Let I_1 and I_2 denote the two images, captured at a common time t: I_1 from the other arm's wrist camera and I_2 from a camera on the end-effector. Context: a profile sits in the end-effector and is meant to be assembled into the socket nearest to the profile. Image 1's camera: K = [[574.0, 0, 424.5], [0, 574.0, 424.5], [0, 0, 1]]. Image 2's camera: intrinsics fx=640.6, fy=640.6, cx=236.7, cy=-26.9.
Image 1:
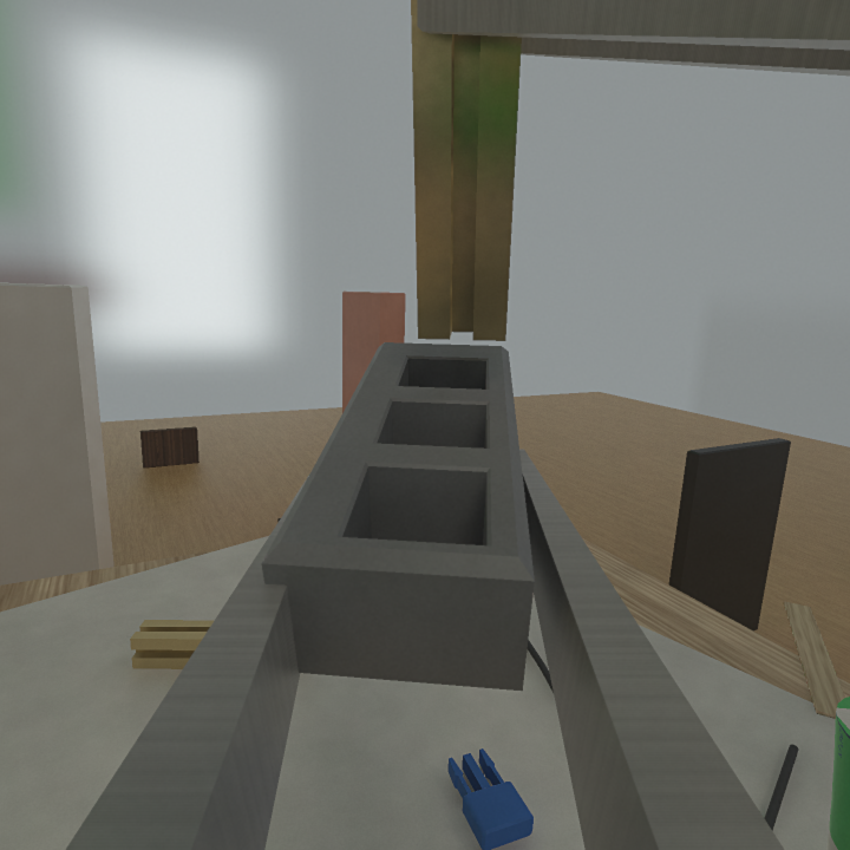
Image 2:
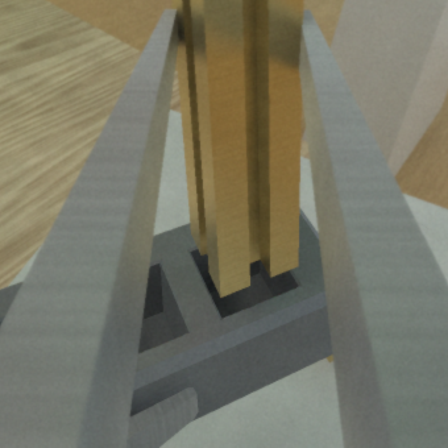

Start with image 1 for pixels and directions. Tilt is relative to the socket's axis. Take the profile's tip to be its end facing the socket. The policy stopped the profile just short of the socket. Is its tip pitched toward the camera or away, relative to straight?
Its tip is pitched away from the camera.

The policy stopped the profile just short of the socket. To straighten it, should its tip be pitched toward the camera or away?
Its tip should be pitched toward the camera.

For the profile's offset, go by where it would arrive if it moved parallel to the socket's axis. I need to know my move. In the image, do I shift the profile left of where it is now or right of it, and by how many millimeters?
Left of it, 5 mm

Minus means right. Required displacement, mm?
5 mm

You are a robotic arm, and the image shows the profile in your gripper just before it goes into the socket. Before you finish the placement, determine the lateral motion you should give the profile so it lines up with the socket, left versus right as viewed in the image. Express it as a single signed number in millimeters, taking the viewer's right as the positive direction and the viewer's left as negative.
-5 mm

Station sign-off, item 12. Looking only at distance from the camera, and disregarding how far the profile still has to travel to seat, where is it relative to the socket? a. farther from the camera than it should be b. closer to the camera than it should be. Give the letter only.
b

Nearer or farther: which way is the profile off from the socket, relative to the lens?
Nearer

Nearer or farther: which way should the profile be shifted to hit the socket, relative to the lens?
Farther
